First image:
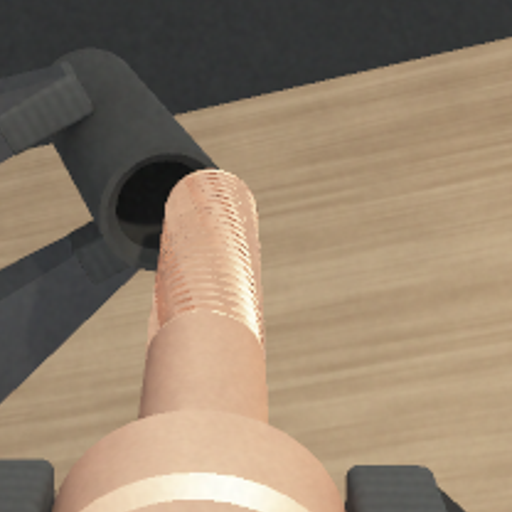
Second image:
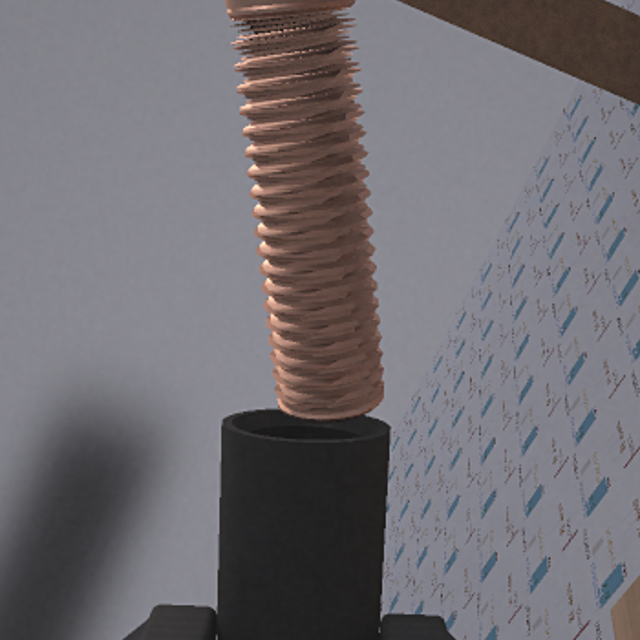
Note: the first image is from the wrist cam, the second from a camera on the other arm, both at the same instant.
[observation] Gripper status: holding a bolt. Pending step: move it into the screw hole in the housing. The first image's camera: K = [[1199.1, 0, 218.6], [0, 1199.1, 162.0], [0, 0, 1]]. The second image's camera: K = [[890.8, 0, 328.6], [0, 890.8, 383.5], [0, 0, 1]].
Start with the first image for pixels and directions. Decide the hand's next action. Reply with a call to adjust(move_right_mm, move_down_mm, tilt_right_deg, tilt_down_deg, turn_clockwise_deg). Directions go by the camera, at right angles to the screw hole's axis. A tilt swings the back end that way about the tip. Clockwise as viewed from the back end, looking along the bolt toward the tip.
adjust(-7.4, -0.1, 18, 0, 0)
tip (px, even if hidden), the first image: [211, 210]
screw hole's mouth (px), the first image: [165, 209]
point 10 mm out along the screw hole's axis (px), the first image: [181, 232]
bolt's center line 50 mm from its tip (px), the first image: [205, 354]
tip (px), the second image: [331, 400]
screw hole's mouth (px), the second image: [306, 423]
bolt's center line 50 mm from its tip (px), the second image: [293, 27]
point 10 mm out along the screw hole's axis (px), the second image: [309, 351]
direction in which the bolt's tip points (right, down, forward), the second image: [0.09, 0.91, 0.41]
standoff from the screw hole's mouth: 2 mm
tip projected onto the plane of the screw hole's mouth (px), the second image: [330, 415]
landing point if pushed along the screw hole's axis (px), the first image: [207, 205]
